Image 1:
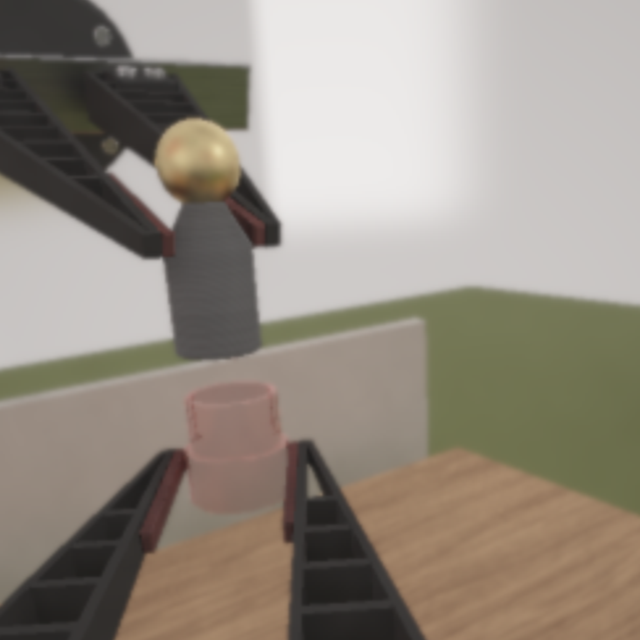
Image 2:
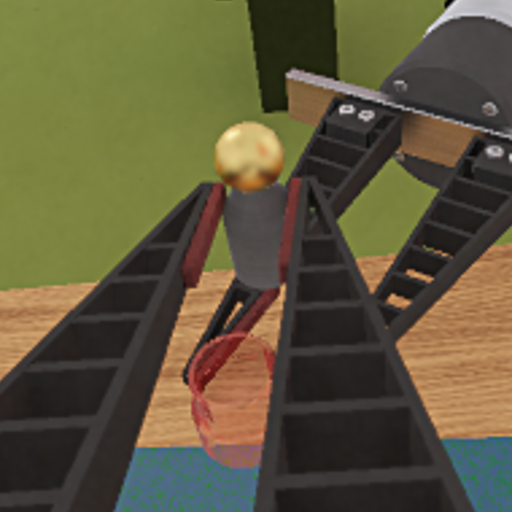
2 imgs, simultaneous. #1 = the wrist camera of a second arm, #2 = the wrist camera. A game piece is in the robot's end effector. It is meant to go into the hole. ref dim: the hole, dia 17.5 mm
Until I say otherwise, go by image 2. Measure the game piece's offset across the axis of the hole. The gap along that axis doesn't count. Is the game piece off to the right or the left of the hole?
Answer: It's off to the right.
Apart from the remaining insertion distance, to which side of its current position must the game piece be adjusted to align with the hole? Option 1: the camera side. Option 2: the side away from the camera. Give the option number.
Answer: 1
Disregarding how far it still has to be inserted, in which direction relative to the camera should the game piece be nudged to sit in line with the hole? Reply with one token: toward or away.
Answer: toward
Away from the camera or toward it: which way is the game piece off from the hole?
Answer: away
